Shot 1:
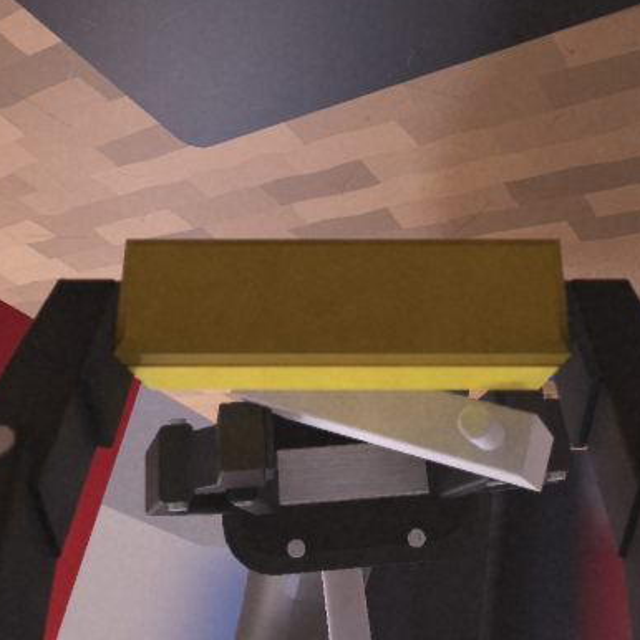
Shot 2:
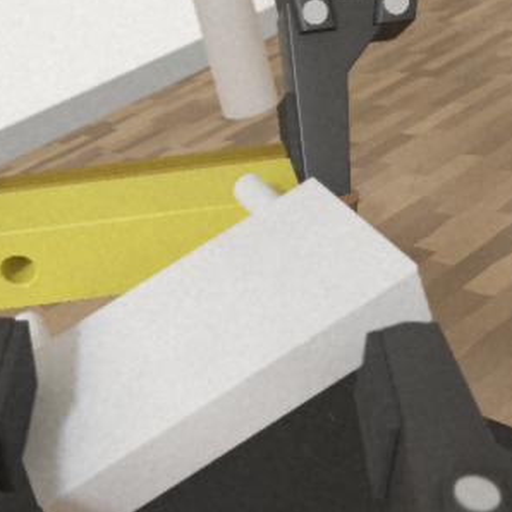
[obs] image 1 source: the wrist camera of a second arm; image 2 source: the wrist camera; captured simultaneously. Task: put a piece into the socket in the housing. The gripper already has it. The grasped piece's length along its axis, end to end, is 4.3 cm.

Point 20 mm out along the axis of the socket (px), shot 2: (142, 322)
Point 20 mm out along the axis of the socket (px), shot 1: (347, 368)
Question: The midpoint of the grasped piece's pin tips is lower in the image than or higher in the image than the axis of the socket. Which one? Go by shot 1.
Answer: Lower
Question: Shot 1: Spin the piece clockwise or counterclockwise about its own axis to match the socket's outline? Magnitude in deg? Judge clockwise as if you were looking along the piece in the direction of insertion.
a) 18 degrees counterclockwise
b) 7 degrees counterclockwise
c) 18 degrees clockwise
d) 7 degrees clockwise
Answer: c
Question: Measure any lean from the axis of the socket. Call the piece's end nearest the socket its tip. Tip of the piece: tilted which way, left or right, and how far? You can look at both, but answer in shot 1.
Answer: 18° to the left
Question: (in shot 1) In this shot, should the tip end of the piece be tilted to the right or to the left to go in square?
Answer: It should be tilted to the right.
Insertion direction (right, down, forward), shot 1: [0.00, -0.37, -0.93]
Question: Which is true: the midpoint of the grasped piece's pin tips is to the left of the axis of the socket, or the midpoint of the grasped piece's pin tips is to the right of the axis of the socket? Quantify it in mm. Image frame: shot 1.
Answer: Right, 0.4 mm
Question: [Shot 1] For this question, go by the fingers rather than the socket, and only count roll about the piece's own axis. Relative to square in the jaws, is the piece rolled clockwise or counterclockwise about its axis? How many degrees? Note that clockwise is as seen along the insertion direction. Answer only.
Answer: Counterclockwise, 23 degrees
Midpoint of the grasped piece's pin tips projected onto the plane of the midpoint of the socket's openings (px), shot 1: (347, 375)
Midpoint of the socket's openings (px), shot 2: (138, 256)
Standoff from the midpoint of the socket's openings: 8.9 mm
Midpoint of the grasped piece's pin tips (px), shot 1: (347, 388)
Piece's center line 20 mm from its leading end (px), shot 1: (381, 408)
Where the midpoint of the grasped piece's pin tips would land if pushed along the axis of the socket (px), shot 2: (136, 227)
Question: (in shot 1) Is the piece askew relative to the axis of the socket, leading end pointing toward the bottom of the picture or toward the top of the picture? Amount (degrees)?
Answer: 0 degrees
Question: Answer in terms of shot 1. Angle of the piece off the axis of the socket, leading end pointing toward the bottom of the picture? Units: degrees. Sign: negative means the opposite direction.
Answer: 0
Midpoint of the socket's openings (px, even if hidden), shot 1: (345, 338)
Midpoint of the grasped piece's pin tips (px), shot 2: (137, 254)
